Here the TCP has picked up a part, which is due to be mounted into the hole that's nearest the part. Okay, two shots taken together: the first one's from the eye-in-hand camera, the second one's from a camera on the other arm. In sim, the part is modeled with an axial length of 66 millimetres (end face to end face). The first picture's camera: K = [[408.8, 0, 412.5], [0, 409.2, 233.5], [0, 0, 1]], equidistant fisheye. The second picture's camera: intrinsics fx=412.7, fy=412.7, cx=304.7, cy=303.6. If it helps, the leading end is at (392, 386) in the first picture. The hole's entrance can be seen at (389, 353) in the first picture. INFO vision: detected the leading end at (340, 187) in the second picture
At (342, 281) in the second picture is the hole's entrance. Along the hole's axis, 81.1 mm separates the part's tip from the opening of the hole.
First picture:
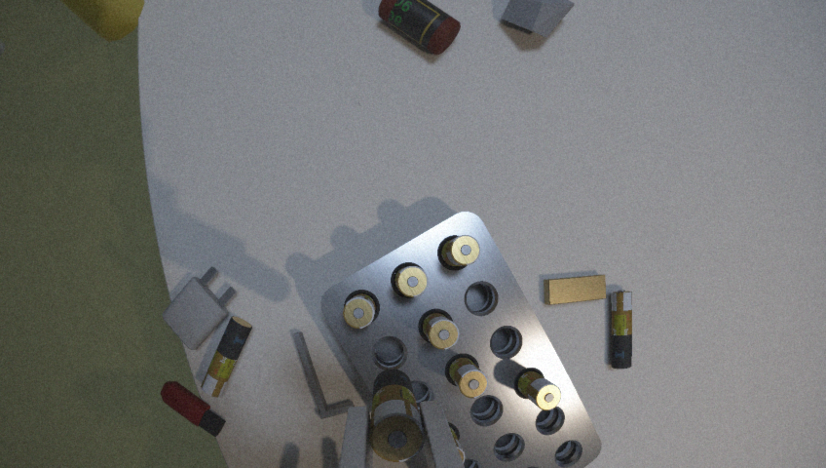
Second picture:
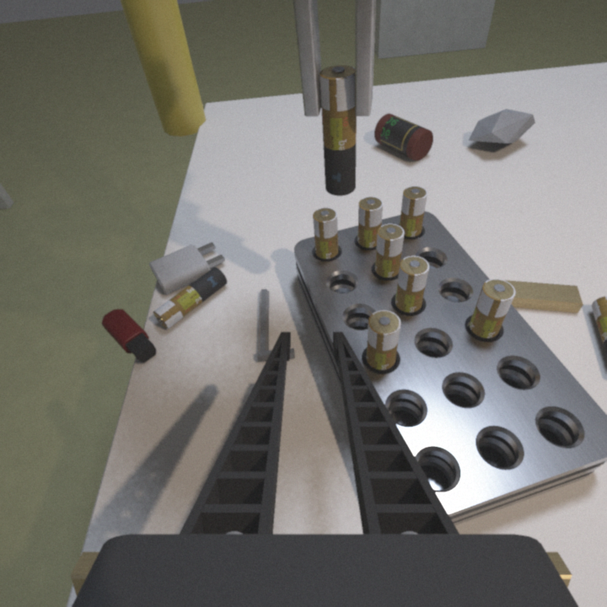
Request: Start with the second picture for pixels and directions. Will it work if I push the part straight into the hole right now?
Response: Yes. It's lined up and straight, so slide it straight in.
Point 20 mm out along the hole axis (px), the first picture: (390, 359)
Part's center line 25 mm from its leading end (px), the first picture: (393, 402)
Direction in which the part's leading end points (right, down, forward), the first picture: [-0.07, 0.10, 0.99]
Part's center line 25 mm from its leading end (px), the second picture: (339, 148)
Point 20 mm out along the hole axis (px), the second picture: (341, 262)
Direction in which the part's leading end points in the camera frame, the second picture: [0.08, 0.67, 0.74]
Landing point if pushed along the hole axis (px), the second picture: (342, 281)
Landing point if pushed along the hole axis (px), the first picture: (389, 353)
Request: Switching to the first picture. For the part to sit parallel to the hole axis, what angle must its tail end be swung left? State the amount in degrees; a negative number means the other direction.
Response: 0
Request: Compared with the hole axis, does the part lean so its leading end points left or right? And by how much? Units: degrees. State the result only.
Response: 0 deg
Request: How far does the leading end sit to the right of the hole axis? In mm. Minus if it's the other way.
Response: 0.1
